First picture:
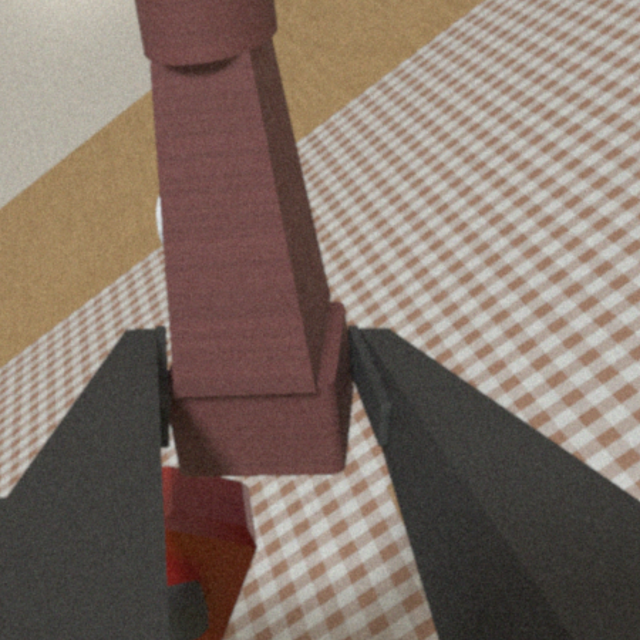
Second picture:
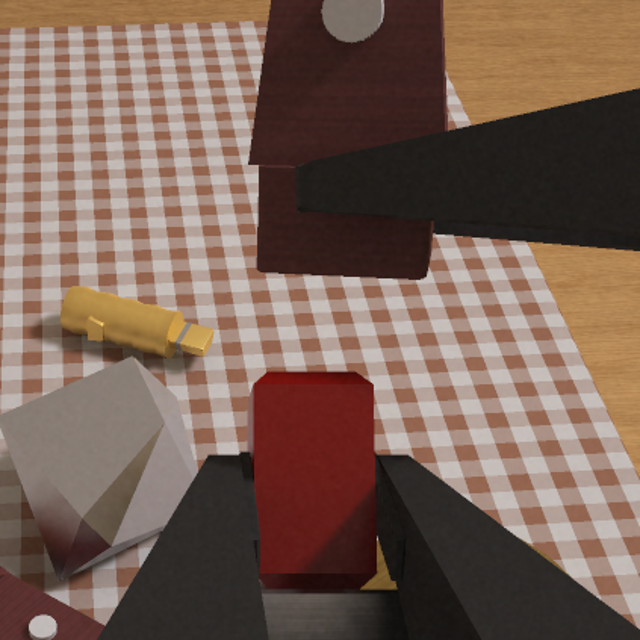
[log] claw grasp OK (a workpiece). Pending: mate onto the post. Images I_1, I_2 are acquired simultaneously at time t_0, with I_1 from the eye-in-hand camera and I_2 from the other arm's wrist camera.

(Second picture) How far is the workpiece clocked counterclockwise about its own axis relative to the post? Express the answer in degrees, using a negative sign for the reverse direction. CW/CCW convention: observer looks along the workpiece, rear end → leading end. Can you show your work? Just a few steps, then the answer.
Across its leading end, its midline runs from (267,259) to (429,266)
Matched to the post, that would run from (266,262) to (427,263)
So it's rolled about 13° clockwise
=> -13
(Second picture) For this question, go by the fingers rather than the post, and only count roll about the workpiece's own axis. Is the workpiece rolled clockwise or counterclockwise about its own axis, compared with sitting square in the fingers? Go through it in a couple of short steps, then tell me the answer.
Across its leading end, its midline runs from (267,259) to (429,266)
Square in the fingers, that would run from (266,262) to (427,263)
So it's rolled about 13° clockwise
=> Clockwise
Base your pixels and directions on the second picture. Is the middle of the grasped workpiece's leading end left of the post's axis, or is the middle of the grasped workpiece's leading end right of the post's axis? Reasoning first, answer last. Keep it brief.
Leading end at (347,262), post at (307,379)
Gap along the axis ≈ 17.6 mm
Pushed straight on, it lands at (349,383)
Its miss has a component of 42.1 px right
Scale that way ≈ 7.22 px/mm
Offset = 42.1 / 7.22 = 5.8 mm
=> Right
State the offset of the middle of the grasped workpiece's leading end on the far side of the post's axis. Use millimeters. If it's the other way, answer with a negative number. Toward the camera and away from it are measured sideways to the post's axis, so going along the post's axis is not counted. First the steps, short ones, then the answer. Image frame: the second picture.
The second picture: leading end at (347,262), post at (307,379)
The first picture: leading end at (270,429), post at (208,495)
Let g be the gap along the axis, d the offset away from the second picture's camera, and s the offset to the right in the second picture
s ≈ 5.8 mm
In the second picture it looks 16.5 mm out along the axis: 0.99 g - 0.17 d = 16.5
In the first picture it looks 5.3 mm across the axis (right is positive): 0.99 d + 0.12 s = 5.3
Solving: g = 17.5 mm, d = 4.7 mm
=> 4.7
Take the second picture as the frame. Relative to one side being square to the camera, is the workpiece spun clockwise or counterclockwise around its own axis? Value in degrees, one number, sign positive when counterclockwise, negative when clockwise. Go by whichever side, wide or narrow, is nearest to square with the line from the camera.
-5
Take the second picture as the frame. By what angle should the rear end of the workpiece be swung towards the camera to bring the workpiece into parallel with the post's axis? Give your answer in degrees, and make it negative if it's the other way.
-25
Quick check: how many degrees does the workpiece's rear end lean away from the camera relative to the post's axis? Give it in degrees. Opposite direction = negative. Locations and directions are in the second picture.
-25
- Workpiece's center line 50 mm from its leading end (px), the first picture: (219,96)
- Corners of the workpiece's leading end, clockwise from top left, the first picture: (205,389), (354,384), (345,475), (177,478)
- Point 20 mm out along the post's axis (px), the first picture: (245,387)
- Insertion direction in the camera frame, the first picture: [-0.26, 0.87, 0.41]
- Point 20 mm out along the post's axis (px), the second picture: (305,238)
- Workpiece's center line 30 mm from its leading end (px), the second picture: (357,42)
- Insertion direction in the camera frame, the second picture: [0.00, 0.99, -0.13]
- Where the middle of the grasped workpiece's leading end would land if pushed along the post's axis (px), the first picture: (235,525)
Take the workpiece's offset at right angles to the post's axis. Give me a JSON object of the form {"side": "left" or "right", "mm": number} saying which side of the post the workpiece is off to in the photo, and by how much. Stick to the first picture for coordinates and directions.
{"side": "right", "mm": 5.4}
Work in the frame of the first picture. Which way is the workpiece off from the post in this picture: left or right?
right
